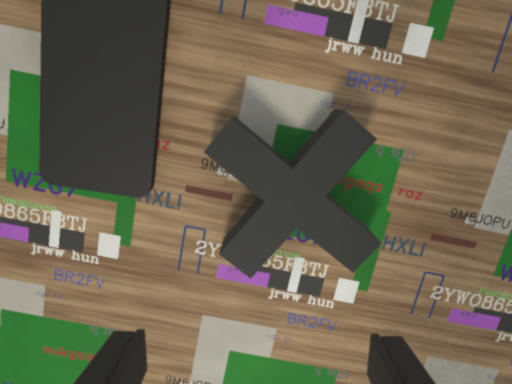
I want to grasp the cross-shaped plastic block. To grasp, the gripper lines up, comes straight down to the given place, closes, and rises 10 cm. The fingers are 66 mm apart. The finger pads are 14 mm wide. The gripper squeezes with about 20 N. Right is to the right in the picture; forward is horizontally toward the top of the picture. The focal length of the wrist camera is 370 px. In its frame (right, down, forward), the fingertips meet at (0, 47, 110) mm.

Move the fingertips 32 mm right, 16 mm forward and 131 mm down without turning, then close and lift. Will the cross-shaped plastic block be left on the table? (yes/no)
yes

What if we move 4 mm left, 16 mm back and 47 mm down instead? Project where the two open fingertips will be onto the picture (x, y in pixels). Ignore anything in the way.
(172, 310) and (325, 313)

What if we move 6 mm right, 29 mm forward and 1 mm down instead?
(160, 258) and (393, 262)
